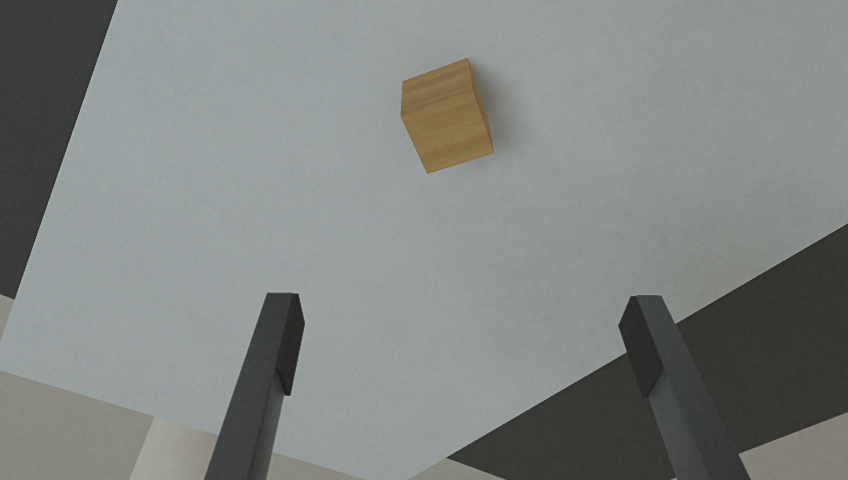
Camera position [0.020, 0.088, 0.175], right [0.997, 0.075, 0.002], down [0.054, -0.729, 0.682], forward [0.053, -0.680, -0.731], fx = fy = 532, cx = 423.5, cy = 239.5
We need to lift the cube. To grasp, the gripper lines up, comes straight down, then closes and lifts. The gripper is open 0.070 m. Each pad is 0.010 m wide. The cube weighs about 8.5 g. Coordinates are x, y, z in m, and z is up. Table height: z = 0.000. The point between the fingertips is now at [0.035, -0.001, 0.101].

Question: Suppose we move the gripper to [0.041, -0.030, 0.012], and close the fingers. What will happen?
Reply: The fingers miss it, and close on air.

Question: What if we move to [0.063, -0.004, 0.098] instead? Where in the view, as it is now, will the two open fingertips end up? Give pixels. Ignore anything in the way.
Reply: [430, 313] and [736, 315]

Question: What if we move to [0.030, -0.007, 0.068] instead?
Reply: [304, 226] and [563, 228]

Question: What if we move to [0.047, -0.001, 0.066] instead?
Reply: [368, 208] and [631, 211]

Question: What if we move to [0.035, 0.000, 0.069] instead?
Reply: [322, 206] and [591, 209]

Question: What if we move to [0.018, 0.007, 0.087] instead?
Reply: [232, 231] and [542, 234]

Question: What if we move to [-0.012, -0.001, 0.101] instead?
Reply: [78, 297] and [408, 300]
